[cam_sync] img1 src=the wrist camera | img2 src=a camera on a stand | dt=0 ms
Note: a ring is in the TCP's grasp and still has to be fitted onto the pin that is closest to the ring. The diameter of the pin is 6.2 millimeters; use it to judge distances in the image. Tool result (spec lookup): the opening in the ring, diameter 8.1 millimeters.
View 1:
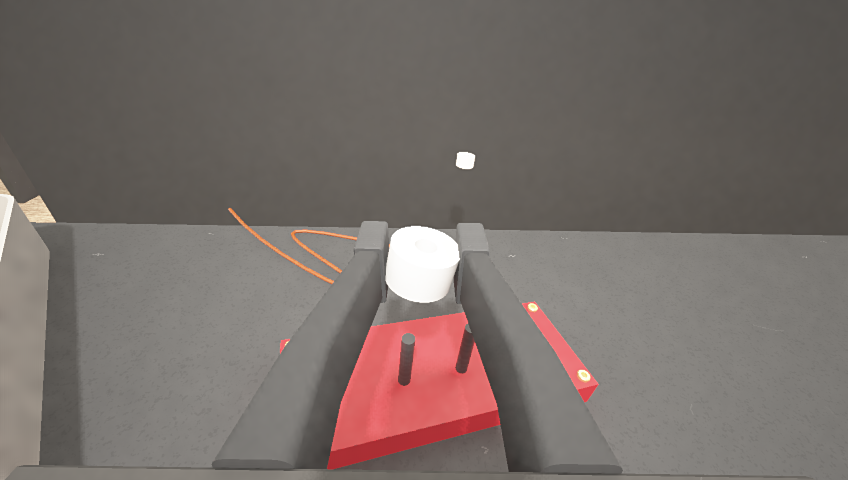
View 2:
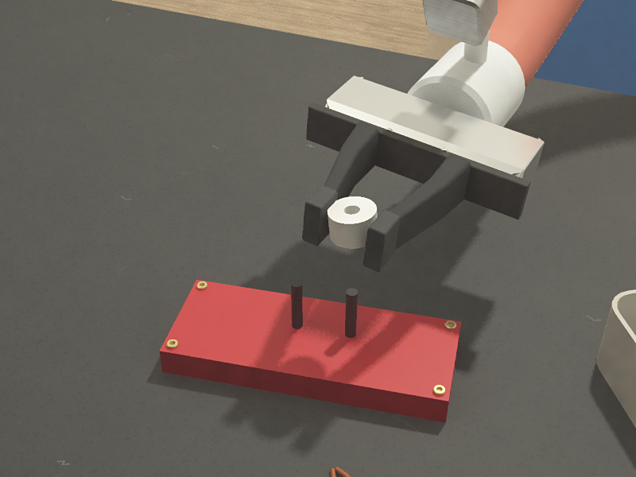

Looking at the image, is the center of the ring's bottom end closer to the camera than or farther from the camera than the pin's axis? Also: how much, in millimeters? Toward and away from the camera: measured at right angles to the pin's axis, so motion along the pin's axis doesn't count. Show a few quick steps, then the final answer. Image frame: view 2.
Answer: View 2: leading end at (354, 234), pin at (351, 291)
View 1: leading end at (417, 278), pin at (408, 338)
Let g be the gap along the axis, d the offset away from view 2's camera, and s the offset to the right in view 2
s ≈ 0.1 mm
In view 2 it looks 28.8 mm out along the axis: 0.75 g + 0.66 d = 28.8
In view 1 it looks 21.3 mm out along the axis: 0.63 g - 0.68 d - 0.37 s = 21.3
Solving: g = 36.4 mm, d = 2.3 mm
Answer: Farther, 2.3 mm
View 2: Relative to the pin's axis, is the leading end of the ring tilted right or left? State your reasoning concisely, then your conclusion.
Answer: Leading end at (354, 234)
10 mm back along its center line: (352, 218)
If it were straight, that would be at (354, 219)
The difference has a component of 2.1 px left
At about 2.0 px/mm, that's 2.1 / 2.0 = 1.0 mm
Its tail end leans asin(1.0 / 10) = 6° that way, so its leading end points right
Answer: Right
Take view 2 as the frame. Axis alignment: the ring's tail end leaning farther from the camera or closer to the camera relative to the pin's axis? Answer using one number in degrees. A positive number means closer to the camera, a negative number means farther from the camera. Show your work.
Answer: If it were straight, the ring would be seen about 52° from end-on
It's seen about 55° from end-on
Its tail end leans 55 - 52 = 3° farther from the camera, so its leading end points closer to the camera
Answer: -3
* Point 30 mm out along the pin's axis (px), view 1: (413, 287)
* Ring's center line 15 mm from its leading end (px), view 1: (426, 246)
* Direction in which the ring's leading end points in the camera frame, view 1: [-0.21, 0.82, 0.54]
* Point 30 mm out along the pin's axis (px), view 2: (353, 247)
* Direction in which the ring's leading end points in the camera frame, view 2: [0.10, 0.82, 0.57]
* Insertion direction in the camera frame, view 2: [0.00, 0.79, 0.61]
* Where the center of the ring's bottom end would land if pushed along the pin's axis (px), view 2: (352, 288)
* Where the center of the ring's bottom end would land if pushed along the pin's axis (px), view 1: (410, 342)
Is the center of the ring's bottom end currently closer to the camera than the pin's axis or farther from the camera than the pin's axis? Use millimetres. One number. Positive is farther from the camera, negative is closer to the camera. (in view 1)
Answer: -2.1
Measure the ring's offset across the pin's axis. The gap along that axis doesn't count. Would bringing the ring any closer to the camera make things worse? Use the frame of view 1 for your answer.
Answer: Yes
